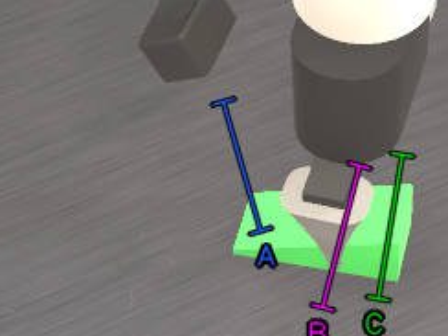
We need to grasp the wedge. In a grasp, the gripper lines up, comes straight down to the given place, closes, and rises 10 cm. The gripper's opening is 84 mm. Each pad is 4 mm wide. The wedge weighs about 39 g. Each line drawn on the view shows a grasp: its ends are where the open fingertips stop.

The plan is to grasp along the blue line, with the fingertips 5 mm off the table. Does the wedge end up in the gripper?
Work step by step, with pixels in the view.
Open fingertips: (223, 101) and (260, 230)
Way in: a finger hits the wedge at (264, 232).
Answer: No
